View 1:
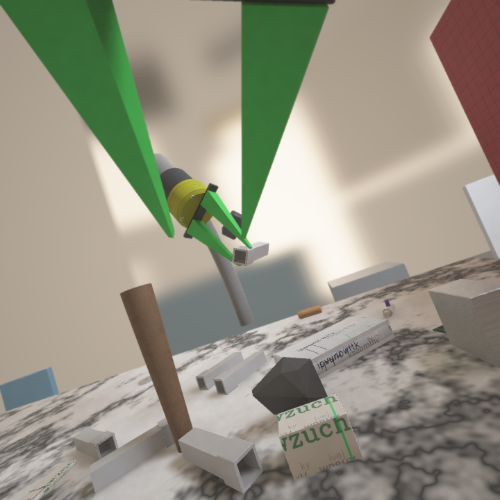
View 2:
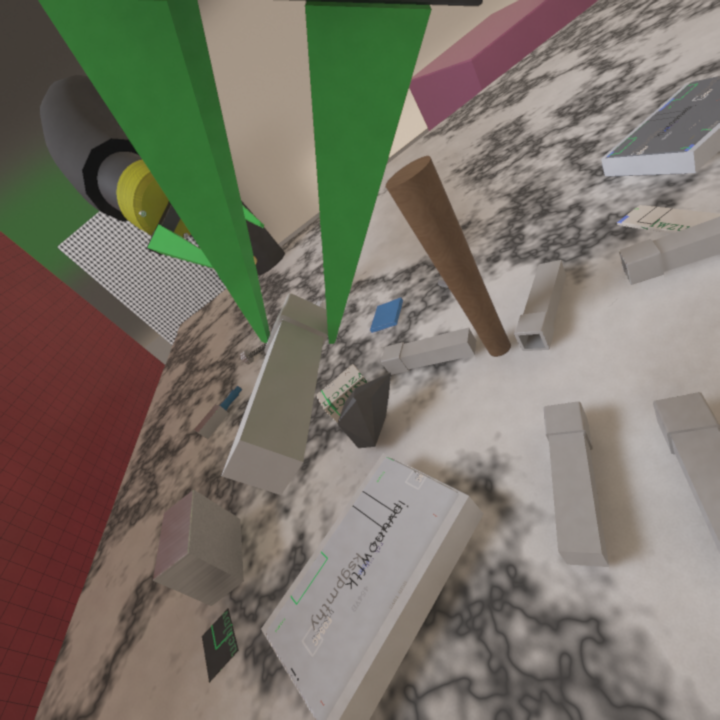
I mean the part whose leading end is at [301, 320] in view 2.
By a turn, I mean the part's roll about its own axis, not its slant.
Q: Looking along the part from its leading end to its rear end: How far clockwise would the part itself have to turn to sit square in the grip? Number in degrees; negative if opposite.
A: 26
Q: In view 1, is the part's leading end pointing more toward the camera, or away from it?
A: Toward
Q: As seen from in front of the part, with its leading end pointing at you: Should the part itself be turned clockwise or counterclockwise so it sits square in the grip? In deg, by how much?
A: Clockwise, 26°
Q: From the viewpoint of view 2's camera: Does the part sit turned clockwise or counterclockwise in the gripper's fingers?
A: Clockwise
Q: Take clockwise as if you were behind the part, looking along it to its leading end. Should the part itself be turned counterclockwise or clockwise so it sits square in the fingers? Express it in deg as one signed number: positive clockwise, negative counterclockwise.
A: -26
